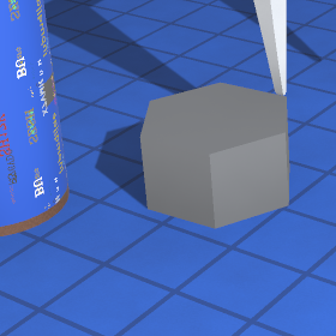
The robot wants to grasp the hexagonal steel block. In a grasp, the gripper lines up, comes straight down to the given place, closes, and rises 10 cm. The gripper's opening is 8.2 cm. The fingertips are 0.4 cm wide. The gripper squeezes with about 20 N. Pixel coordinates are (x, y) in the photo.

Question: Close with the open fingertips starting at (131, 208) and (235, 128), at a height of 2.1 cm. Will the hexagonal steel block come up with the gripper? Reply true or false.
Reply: false
